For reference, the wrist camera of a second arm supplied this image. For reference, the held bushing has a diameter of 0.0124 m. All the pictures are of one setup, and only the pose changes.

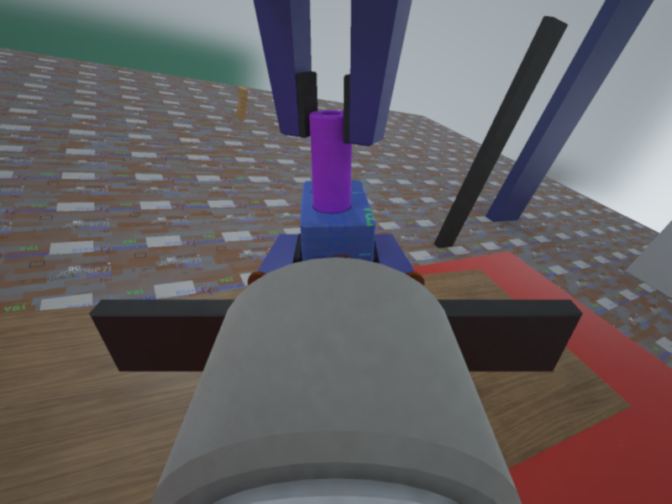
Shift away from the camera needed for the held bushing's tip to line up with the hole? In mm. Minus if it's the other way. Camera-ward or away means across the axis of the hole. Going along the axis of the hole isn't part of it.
0

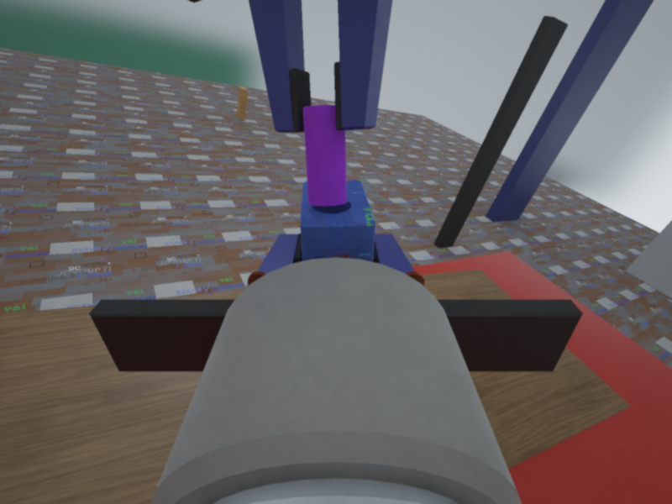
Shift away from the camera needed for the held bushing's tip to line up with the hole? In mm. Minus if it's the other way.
2

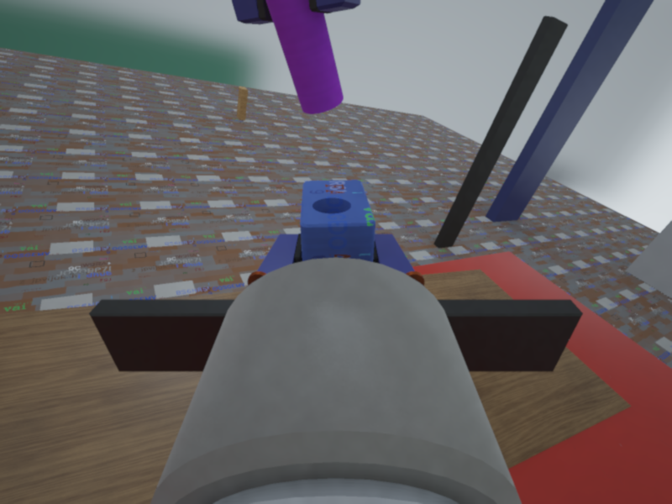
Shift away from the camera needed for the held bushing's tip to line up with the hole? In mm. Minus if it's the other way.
-1

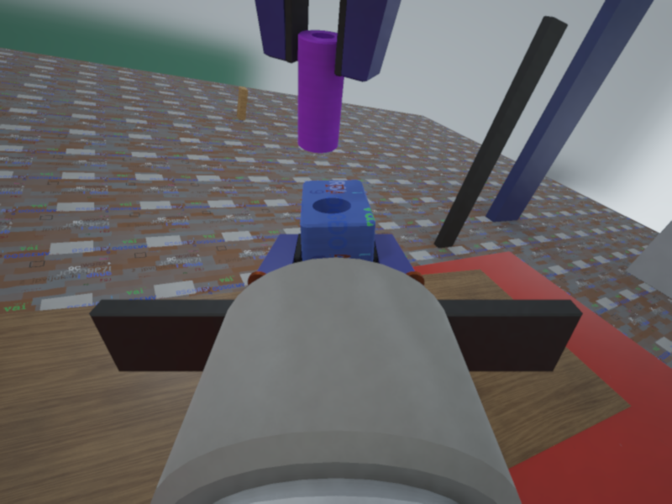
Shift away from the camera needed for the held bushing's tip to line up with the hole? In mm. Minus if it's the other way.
-2

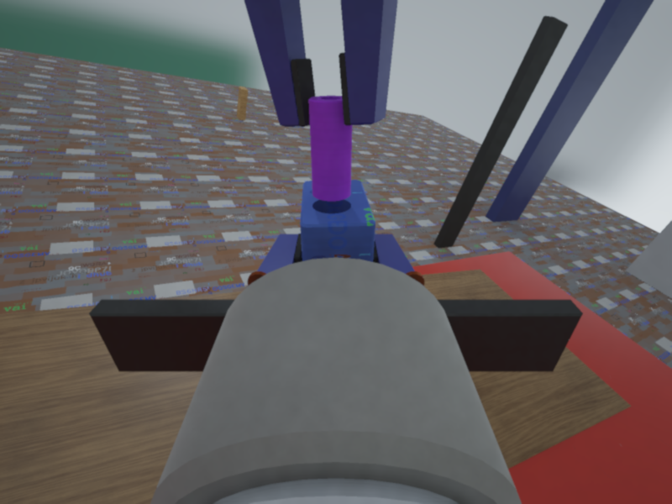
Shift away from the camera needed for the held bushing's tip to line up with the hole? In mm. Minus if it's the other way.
0

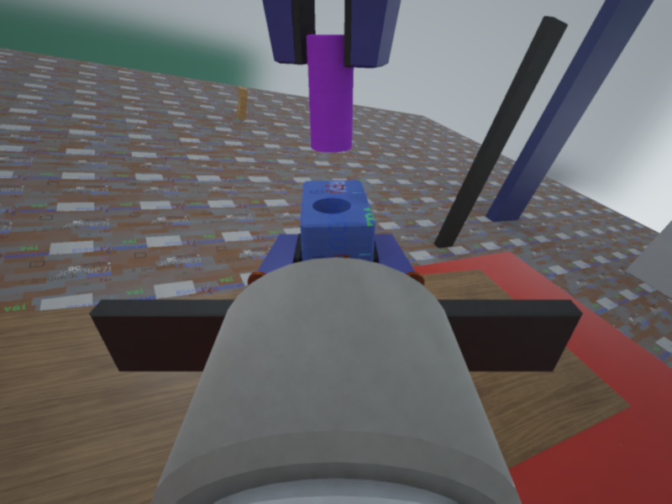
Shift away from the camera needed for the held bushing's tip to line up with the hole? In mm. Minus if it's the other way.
0

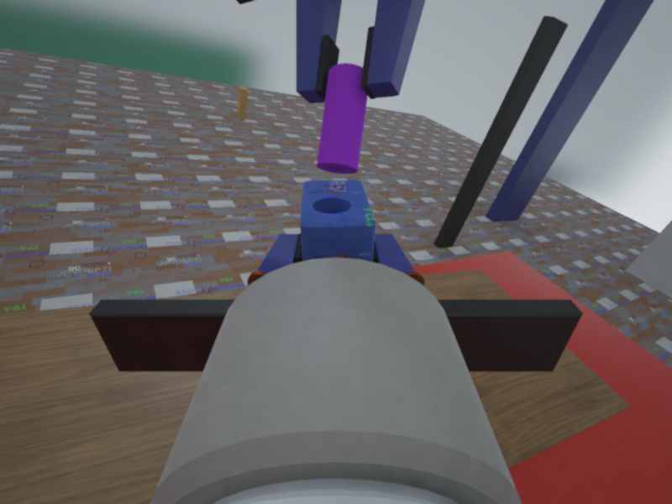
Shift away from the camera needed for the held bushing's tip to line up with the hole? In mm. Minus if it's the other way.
4

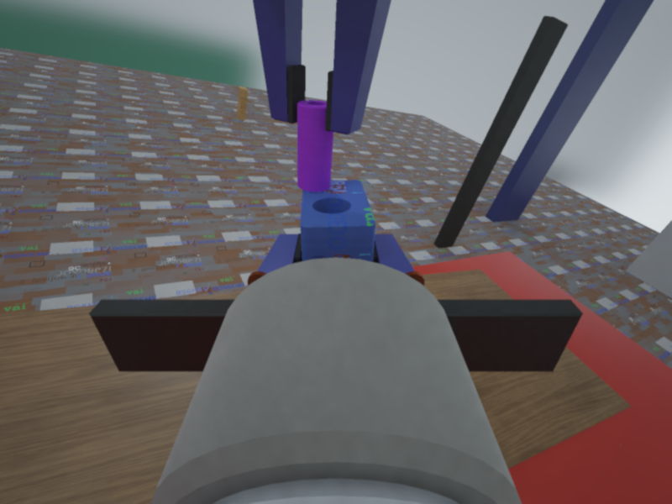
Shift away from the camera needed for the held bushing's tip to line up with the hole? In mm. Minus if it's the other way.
-18
